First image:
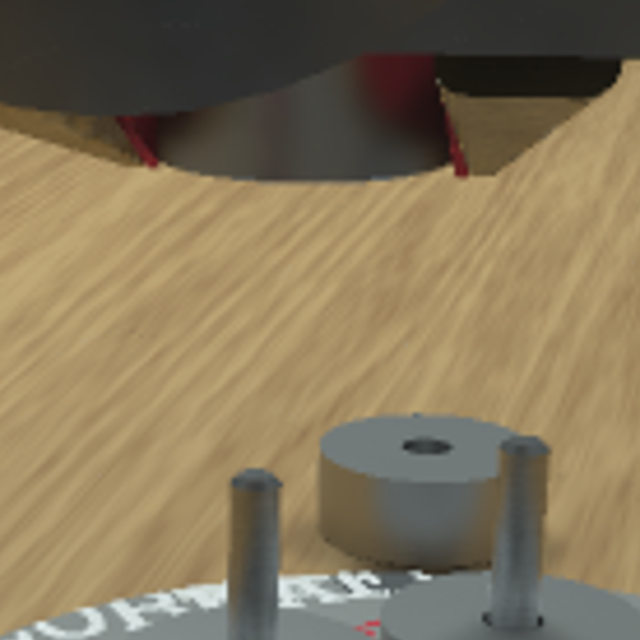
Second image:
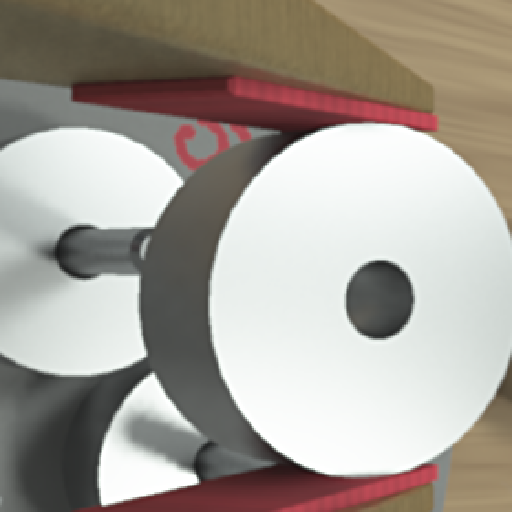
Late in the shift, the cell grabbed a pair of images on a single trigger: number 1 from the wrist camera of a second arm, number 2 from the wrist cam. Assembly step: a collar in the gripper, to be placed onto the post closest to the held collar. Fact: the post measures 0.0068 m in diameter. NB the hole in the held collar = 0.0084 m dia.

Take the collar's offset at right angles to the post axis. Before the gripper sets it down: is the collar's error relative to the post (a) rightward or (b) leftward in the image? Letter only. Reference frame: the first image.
a

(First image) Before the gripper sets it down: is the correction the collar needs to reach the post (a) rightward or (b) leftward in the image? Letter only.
b

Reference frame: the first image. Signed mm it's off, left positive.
-5 mm

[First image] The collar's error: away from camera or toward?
Toward the camera.

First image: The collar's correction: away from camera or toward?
Away from the camera.

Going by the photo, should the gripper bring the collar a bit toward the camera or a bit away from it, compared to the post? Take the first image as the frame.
A bit away from the camera, 2 mm.

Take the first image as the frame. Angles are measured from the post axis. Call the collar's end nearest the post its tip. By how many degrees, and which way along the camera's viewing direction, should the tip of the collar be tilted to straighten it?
2° away from the camera

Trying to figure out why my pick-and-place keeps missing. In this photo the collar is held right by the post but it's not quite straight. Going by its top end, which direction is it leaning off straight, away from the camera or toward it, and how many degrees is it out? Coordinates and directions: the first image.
Away from the camera, 2°
